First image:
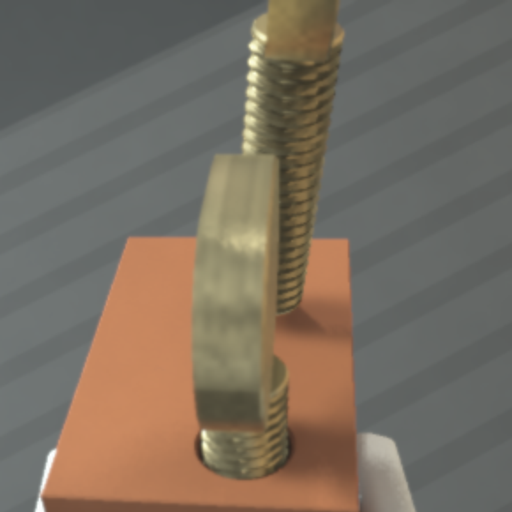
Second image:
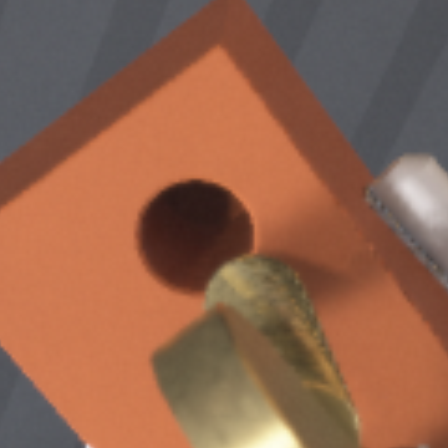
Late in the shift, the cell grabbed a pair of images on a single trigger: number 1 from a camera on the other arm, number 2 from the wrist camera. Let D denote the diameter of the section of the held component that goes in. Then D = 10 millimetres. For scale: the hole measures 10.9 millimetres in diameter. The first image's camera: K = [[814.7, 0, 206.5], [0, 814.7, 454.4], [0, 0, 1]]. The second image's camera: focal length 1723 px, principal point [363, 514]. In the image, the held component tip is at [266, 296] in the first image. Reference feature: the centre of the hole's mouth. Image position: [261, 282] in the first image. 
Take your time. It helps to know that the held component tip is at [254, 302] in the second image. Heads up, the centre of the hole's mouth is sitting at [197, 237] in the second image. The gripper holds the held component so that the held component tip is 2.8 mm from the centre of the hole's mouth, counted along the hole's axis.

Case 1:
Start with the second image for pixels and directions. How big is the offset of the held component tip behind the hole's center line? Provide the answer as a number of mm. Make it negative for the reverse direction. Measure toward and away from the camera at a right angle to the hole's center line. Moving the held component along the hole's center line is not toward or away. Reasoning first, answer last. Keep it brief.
The second image: leading end at [254, 302], hole at [197, 237]
The first image: leading end at [266, 296], hole at [261, 282]
Let g be the gap along the axis, d the offset away from the second image's camera, and s the offset to the right in the second image
s ≈ 6.1 mm
In the second image it looks 4.9 mm out along the axis: 0.28 g + 0.96 d - 0.06 s = 4.9
In the first image it looks -1.7 mm out along the axis: 0.85 g - 0.36 d - 0.39 s = -1.7
Solving: g = 2.8 mm, d = 4.7 mm
=> 4.7
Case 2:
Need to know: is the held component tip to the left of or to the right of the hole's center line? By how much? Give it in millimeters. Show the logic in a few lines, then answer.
Leading end at [254, 302], hole at [197, 237]
Gap along the axis ≈ 2.8 mm
Pushed straight in, it lands at [255, 293]
Its miss has a component of 64.2 px to the right
Scale that way ≈ 10.52 px/mm
Offset = 64.2 / 10.52 = 6.1 mm
=> 6.1 mm right
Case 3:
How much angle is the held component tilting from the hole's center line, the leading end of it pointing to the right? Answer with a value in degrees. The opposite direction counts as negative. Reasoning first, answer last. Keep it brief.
Leading end at [254, 302]
30 mm back along its center line: [292, 418]
If it were straight, that would be at [247, 419]
The difference has a component of 44.7 px to the right
At about 12.66 px/mm, that's 44.7 / 12.66 = 3.5 mm
Its rear end leans asin(3.5 / 30) = 7° that way, so its leading end points to the left
=> -7
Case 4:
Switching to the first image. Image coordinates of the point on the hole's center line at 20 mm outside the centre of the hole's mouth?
[261, 148]
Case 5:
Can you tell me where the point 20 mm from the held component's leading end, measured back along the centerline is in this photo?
[282, 158]
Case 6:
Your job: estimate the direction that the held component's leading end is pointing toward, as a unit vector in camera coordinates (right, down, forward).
[-0.04, 0.66, 0.75]
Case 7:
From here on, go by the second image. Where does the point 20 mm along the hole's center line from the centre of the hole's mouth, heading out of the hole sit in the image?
[185, 302]
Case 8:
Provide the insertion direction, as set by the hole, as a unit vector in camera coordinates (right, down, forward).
[-0.04, -0.42, 0.91]
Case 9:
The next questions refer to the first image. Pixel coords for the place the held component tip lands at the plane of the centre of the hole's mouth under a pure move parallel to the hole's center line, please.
[266, 313]
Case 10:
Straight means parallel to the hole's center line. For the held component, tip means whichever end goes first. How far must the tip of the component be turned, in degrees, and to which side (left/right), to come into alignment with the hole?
5 degrees, right
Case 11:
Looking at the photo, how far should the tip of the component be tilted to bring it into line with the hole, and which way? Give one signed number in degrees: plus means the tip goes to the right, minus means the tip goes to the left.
5°
